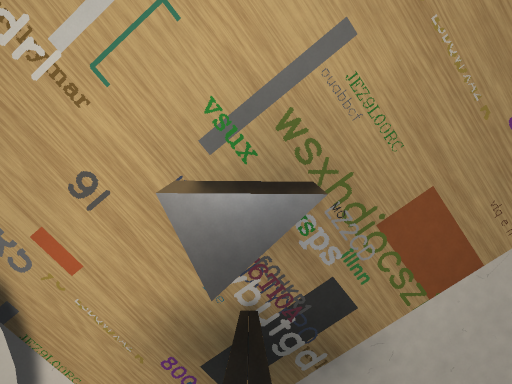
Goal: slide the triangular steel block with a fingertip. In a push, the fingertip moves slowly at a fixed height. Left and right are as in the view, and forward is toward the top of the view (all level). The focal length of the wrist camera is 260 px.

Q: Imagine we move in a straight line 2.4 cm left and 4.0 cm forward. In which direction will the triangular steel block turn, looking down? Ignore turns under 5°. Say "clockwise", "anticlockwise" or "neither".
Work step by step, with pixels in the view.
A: The push goes from [248, 313] to [200, 243].
In the view, it goes mostly up.
The center of mass is at [233, 221].
The push's line passes left of the center of mass.
Pushing up, left of the center of mass, turns it clockwise.
Answer: clockwise

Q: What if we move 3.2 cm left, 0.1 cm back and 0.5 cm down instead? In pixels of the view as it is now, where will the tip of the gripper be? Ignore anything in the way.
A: [190, 310]

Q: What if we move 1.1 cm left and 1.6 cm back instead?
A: [229, 340]
